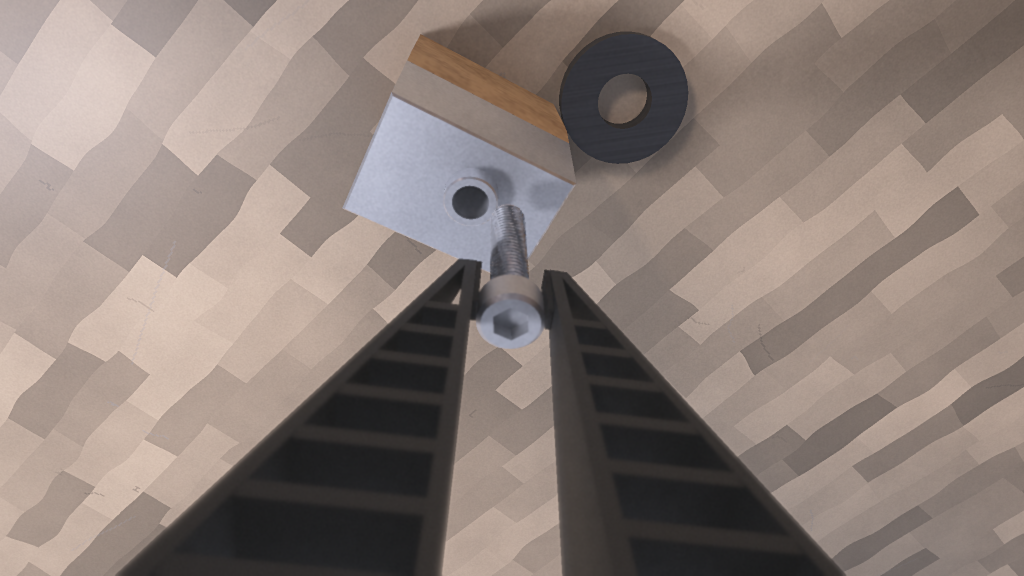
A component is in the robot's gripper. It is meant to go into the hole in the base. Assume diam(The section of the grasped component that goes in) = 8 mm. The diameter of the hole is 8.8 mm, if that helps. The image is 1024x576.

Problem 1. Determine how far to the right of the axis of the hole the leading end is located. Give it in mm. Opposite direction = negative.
9
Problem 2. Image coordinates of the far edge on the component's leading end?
[506, 233]
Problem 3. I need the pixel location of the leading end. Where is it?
[507, 218]
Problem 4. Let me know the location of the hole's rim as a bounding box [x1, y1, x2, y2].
[451, 185, 489, 219]
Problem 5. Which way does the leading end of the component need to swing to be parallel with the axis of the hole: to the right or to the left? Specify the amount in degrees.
1° right
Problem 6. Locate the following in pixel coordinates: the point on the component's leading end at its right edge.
[524, 219]
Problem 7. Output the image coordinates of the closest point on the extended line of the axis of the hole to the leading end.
[469, 212]
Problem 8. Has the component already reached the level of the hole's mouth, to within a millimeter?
no
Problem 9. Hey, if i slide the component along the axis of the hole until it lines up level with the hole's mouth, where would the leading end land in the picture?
[507, 208]
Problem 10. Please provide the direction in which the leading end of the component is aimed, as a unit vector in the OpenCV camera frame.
[-0.02, -0.55, 0.84]
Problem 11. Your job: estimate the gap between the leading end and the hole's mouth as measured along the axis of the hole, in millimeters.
5
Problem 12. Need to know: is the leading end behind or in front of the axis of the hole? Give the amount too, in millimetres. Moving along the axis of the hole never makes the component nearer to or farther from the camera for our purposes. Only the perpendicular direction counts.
1 mm behind
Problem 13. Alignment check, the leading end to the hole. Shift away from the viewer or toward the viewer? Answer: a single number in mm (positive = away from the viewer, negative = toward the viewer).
-1
